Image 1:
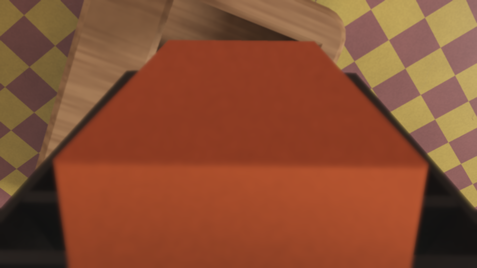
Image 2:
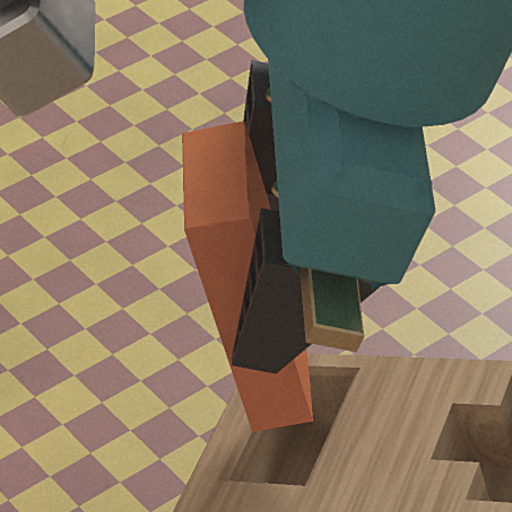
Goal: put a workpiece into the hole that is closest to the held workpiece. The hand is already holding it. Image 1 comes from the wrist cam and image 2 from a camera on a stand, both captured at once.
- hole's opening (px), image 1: (233, 57)
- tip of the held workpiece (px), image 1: (241, 72)
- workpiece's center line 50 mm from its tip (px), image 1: (240, 150)
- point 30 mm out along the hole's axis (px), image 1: (249, 79)
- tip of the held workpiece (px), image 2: (279, 376)
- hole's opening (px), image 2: (290, 422)
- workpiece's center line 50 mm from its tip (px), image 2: (235, 239)
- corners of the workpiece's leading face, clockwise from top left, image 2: (247, 333), (304, 322), (313, 421), (252, 432)
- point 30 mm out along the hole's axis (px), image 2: (260, 336)
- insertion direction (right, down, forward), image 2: [0.27, 0.82, 0.51]
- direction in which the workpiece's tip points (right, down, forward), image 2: [0.23, 0.75, 0.62]
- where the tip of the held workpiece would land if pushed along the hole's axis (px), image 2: (294, 422)
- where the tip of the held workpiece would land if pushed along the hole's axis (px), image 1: (233, 61)
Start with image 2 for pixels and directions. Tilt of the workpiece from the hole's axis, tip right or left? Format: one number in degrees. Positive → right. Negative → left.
-1.0
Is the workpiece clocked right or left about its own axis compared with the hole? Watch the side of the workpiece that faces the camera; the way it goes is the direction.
right
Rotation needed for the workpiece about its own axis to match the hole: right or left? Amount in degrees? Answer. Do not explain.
left, 21.2°
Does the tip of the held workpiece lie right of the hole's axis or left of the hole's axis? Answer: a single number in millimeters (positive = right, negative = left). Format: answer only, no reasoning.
1.1
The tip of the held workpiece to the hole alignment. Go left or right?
left
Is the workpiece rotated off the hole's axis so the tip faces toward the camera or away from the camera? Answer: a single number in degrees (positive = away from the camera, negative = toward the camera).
7.7
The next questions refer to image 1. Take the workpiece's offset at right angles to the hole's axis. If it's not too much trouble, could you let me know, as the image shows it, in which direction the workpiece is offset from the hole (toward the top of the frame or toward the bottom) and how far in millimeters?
Toward the bottom of the frame, 1.1 mm
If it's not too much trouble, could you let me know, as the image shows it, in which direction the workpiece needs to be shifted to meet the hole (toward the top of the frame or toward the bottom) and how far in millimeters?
Toward the top of the frame, 1.1 mm
